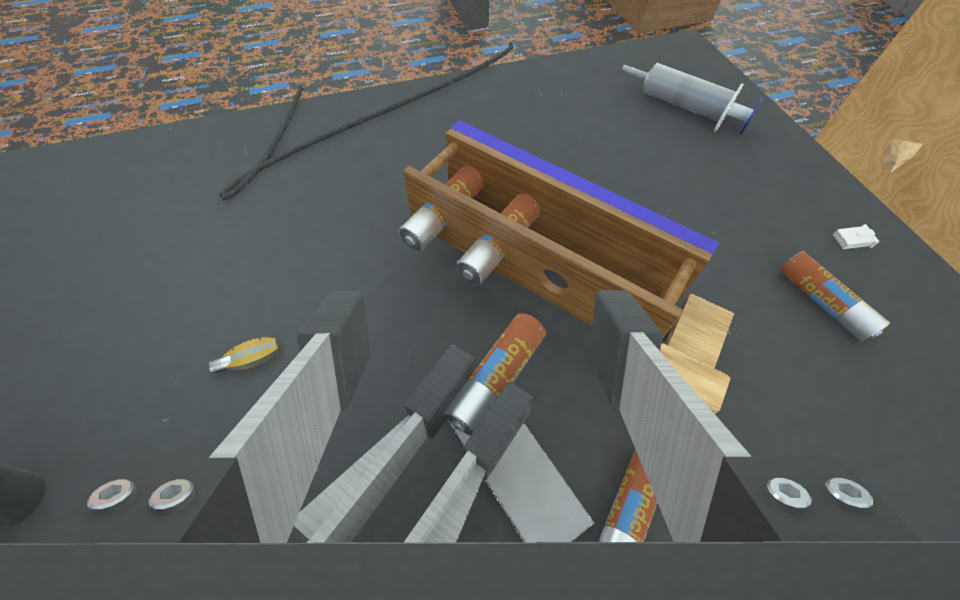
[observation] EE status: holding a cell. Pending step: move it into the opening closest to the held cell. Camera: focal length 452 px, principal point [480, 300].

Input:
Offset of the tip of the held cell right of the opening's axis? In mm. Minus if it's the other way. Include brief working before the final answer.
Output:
Leading end at [531, 325], opening at [553, 282]
Gap along the axis ≈ 24.7 mm
Pushed straight in, it lands at [560, 284]
Its miss has a component of 6.8 px right
Scale that way ≈ 2.31 px/mm
Offset = 6.8 / 2.31 = 2.9 mm
So: 2.9
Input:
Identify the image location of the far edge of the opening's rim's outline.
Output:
[548, 289]
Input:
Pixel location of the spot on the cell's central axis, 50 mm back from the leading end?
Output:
[459, 424]
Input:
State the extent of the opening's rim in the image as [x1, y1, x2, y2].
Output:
[538, 269, 568, 294]
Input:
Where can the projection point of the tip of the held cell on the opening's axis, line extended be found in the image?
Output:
[524, 322]
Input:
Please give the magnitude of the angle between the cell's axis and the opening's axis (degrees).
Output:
0 degrees
